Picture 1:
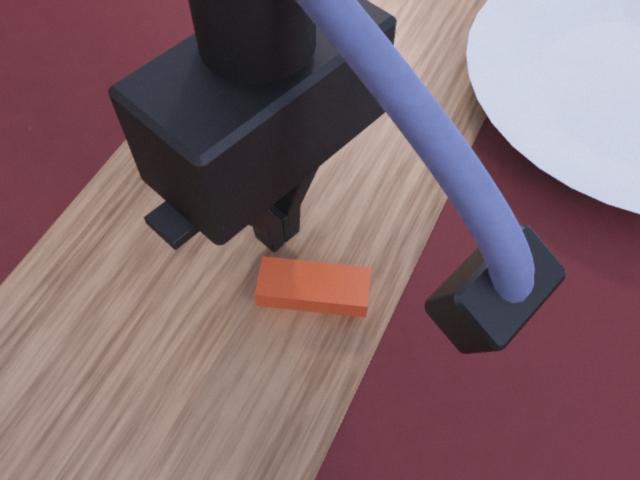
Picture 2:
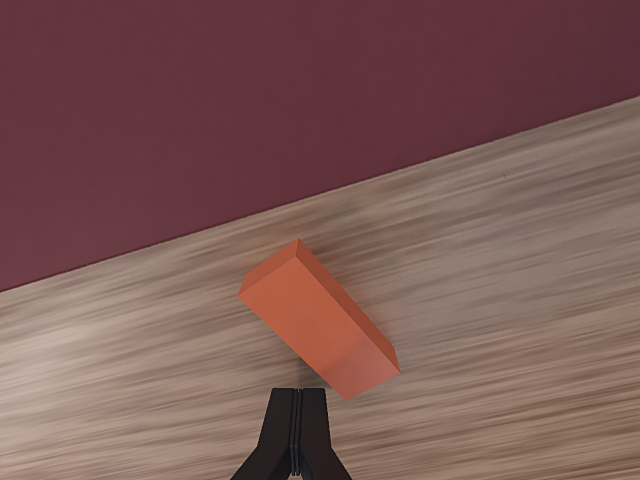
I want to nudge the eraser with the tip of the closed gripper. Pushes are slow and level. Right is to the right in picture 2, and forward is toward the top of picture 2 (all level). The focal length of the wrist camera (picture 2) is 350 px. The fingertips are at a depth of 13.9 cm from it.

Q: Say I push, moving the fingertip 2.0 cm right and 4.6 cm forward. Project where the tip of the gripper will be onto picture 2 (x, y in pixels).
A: (354, 307)

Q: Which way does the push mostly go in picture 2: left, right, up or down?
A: up

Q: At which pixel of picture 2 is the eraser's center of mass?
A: (323, 324)

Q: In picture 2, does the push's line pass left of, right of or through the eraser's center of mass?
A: Right of it

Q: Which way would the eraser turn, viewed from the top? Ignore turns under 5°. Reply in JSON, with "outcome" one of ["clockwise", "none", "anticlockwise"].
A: {"outcome": "anticlockwise"}

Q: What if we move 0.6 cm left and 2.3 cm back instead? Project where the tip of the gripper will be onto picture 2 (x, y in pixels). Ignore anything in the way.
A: (286, 439)
